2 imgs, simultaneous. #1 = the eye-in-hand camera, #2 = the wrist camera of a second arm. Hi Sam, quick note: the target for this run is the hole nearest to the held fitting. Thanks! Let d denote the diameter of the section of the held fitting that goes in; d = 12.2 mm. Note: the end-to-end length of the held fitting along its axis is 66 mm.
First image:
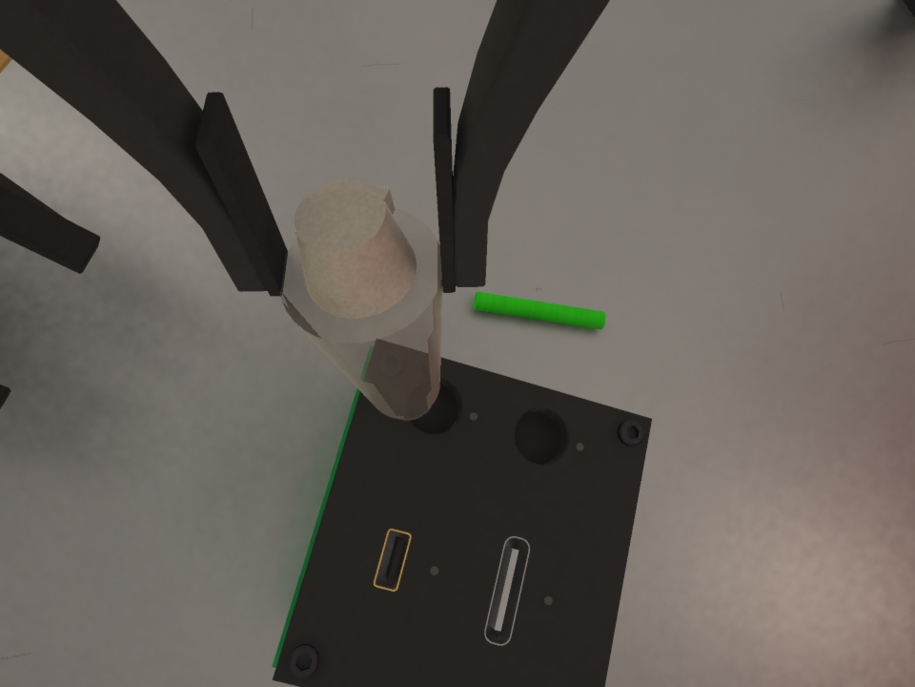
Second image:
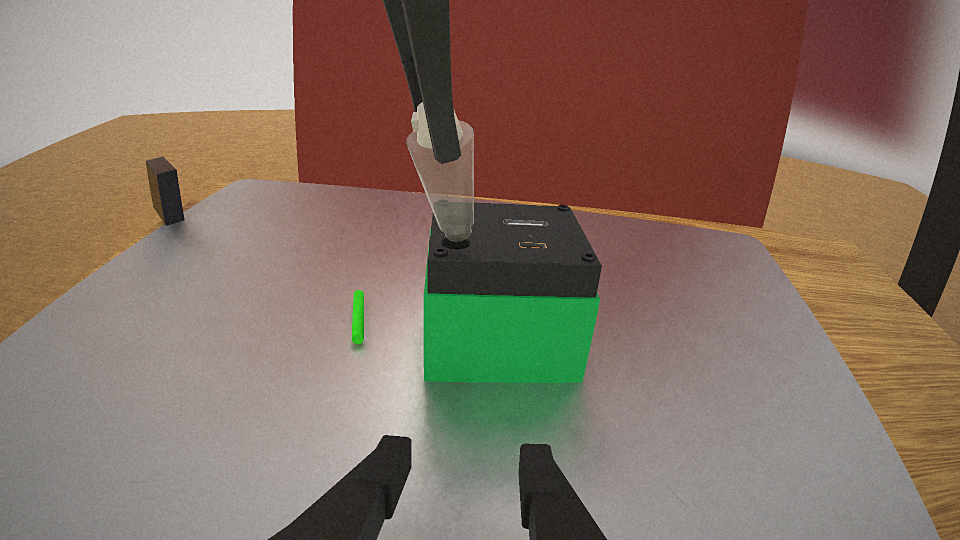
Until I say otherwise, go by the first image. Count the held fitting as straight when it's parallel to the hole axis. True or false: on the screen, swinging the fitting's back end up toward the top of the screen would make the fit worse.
True
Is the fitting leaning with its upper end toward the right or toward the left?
Its upper end is leaning toward the left.
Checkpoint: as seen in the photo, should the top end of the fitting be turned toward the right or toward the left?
right
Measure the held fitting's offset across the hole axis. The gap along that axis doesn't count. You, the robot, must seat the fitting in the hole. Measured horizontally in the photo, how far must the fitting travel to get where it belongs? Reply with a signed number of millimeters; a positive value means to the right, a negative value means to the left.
+7 mm
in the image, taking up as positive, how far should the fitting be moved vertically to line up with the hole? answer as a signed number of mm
-1 mm
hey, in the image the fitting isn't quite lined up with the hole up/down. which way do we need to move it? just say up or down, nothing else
down
